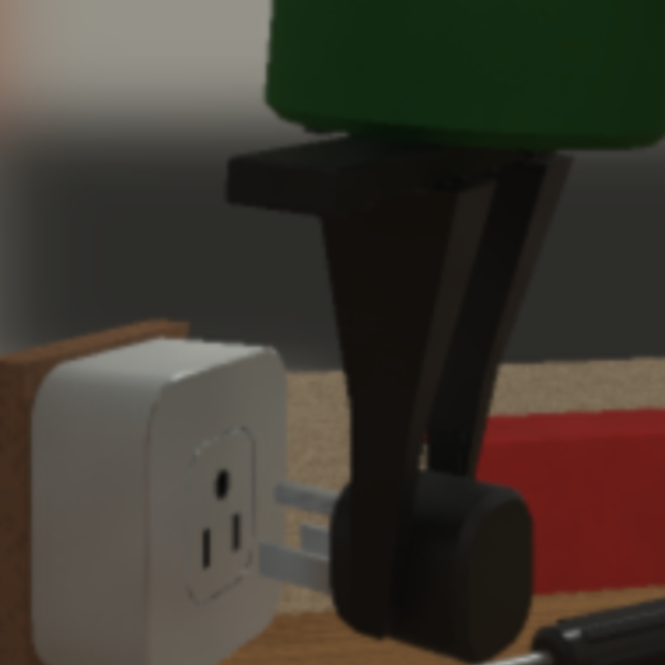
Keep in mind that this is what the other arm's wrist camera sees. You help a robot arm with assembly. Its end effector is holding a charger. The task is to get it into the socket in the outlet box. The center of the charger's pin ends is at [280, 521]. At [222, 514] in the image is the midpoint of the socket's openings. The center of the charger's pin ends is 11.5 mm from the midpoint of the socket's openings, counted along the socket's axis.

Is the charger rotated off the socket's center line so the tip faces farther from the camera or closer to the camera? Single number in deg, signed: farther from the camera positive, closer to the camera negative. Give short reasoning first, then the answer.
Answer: If it were straight, the charger would be seen about 67° from end-on
It's seen about 54° from end-on
Its rear end leans 67 - 54 = 13° closer to the camera, so its tip points farther from the camera
=> +13
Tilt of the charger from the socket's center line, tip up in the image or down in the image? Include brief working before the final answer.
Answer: Tip at [280, 521]
30 mm back along its center line: [419, 557]
If it were straight, that would be at [436, 547]
The difference has a component of 12.3 px down in the image
At about 5.79 px/mm, that's 12.3 / 5.79 = 2.1 mm
Its rear end leans asin(2.1 / 30) = 4° that way, so its tip points up in the image
=> Up
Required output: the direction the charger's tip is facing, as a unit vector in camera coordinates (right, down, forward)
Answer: [-0.68, -0.09, 0.72]
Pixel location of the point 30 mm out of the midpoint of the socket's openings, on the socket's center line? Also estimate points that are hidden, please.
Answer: [371, 539]
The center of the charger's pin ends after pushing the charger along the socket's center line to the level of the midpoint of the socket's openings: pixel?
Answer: [225, 512]
